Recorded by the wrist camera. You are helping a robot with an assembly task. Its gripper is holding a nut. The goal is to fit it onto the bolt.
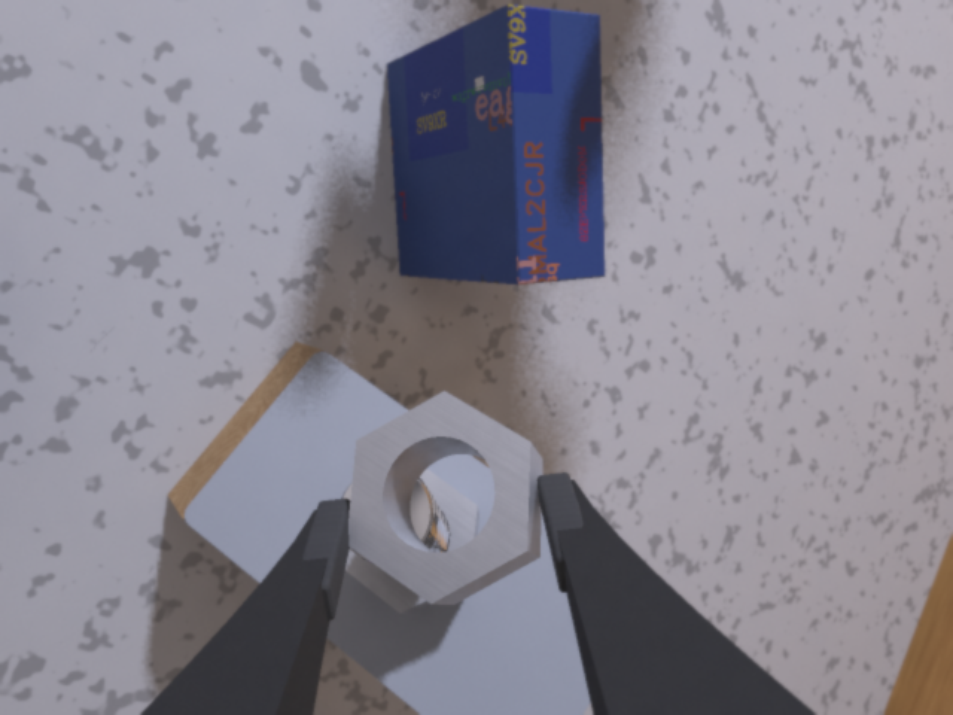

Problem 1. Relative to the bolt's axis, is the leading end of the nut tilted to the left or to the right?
Right
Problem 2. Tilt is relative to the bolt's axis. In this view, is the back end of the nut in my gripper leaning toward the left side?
Yes
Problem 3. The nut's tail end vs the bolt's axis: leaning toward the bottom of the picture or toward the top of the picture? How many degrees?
1 degree down
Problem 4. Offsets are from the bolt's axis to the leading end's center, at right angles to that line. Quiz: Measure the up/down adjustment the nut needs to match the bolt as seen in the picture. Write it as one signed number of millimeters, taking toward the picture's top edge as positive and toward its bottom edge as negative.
-1.1 mm
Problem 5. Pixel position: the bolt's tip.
[384, 513]
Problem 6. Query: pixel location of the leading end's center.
[459, 505]
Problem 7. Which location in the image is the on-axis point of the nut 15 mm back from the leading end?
[444, 496]
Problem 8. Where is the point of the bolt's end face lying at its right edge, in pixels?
[430, 512]
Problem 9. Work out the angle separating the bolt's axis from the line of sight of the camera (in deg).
11
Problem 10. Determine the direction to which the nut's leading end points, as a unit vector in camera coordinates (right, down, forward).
[0.20, 0.30, 0.93]
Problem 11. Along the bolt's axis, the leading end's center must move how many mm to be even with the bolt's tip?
Hard to tell when looking along the axis: about 0 to 11 mm. A look from the side would settle it.
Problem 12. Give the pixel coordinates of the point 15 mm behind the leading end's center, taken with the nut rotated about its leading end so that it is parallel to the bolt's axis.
[455, 495]
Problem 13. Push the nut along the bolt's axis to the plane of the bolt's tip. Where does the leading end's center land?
[460, 508]
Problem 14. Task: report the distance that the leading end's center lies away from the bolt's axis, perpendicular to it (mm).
18.3
